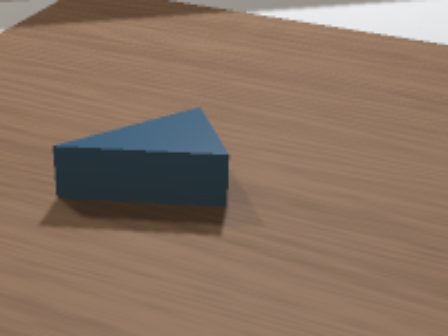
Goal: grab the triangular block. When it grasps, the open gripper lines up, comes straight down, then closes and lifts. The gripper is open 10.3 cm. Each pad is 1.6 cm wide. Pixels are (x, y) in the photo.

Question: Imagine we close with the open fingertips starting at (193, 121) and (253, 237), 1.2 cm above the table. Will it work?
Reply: Yes.
